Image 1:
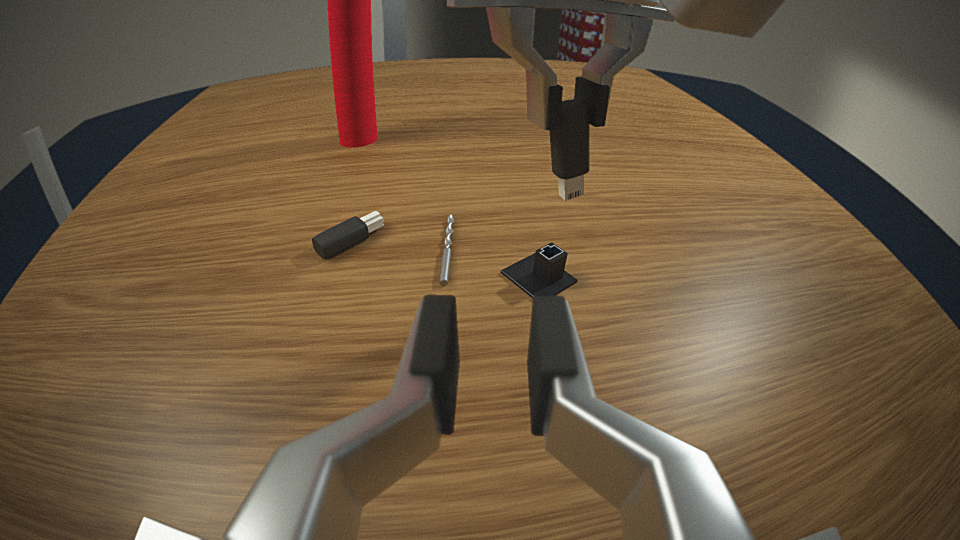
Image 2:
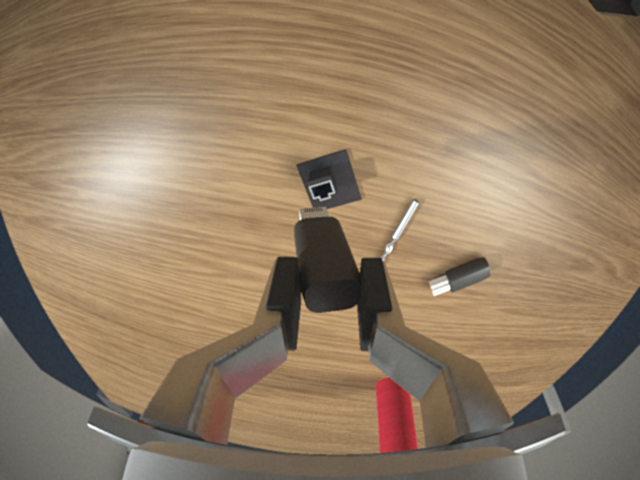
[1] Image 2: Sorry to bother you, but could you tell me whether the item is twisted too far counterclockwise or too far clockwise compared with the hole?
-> Clockwise
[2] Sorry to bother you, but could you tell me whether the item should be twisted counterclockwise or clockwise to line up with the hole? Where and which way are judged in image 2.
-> Counterclockwise
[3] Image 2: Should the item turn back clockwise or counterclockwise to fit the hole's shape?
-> counterclockwise
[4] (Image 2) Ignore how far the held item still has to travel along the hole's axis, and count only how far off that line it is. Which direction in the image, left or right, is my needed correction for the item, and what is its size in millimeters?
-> Right, 2.9 mm
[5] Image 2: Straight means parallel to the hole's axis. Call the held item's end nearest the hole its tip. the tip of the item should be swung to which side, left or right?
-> right
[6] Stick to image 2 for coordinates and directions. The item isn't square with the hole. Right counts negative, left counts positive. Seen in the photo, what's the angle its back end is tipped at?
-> -11°
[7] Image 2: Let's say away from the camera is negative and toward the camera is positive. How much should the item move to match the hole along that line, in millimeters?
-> -5.8 mm
